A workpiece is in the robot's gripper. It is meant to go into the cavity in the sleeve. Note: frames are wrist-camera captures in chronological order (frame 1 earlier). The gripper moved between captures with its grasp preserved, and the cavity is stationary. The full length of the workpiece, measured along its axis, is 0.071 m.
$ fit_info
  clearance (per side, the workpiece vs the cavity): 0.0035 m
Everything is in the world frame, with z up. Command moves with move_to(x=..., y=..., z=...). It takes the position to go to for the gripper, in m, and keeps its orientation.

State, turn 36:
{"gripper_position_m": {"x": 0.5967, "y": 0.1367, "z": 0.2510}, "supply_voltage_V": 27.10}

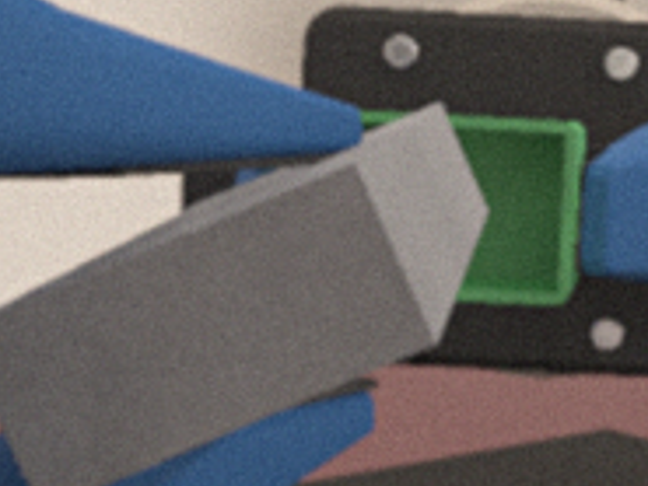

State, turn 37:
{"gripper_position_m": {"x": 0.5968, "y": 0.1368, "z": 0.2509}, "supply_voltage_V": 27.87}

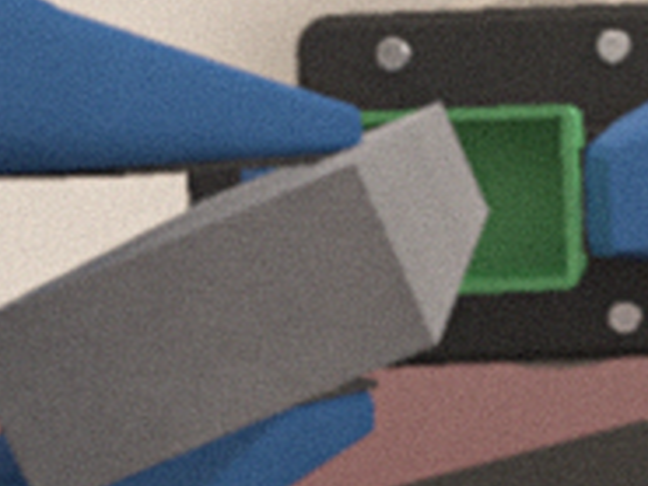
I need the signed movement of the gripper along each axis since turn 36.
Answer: {"x": 0.0001, "y": 0.0001, "z": -0.0001}
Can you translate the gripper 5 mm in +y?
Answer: move_to(x=0.5968, y=0.1418, z=0.2509)
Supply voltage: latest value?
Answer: 27.87 V
